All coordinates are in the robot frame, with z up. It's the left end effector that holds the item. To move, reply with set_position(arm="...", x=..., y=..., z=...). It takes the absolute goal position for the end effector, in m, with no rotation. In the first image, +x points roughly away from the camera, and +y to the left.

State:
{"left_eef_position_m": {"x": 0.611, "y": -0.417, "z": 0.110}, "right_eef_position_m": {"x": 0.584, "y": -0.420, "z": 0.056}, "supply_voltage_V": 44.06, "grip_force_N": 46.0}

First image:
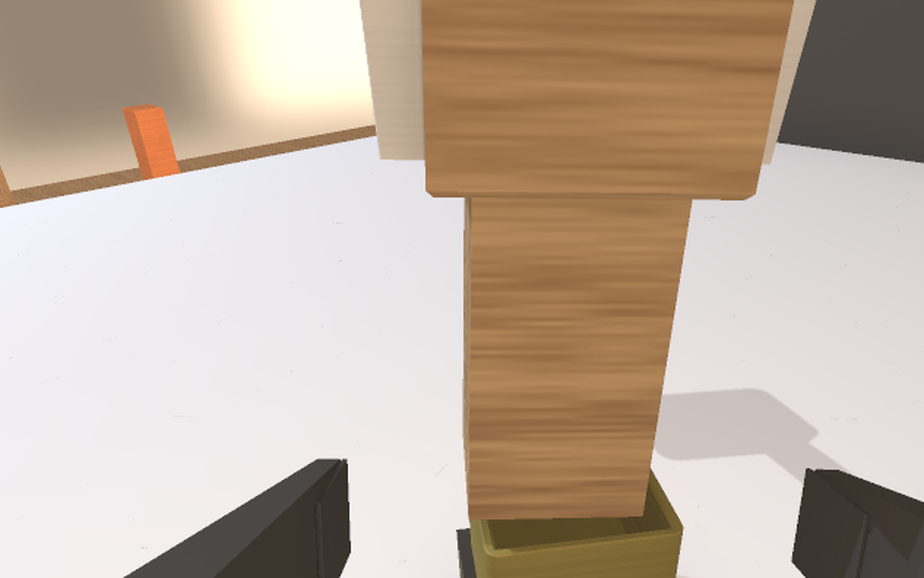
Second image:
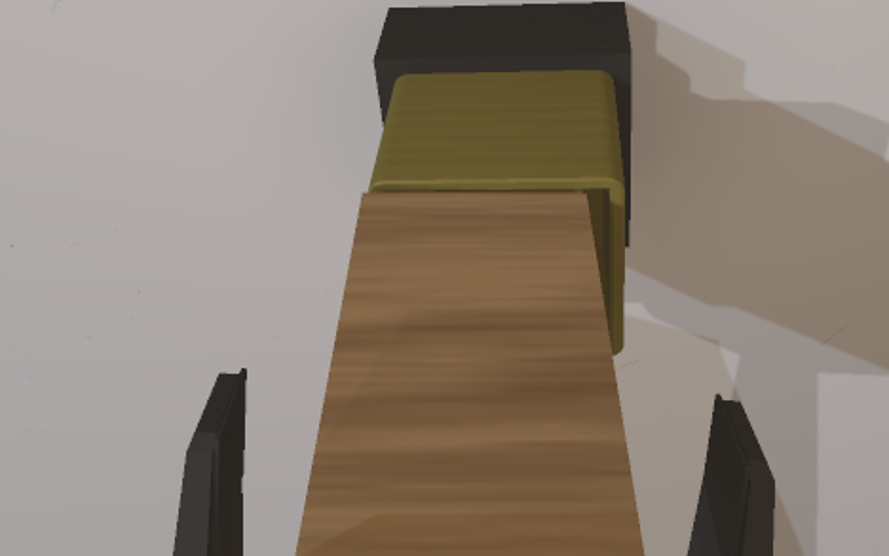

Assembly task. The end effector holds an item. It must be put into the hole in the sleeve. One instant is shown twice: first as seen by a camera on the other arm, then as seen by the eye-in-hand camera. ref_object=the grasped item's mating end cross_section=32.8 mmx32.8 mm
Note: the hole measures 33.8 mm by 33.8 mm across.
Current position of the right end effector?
{"x": 0.584, "y": -0.420, "z": 0.056}
